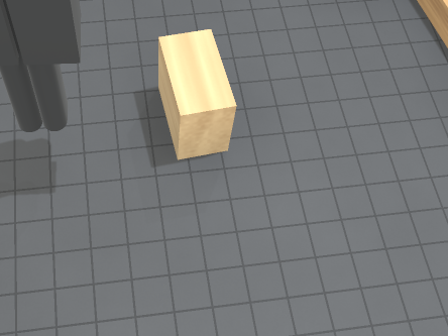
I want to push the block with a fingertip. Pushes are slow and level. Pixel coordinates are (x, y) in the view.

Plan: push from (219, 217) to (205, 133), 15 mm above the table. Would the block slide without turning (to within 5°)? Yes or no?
Yes
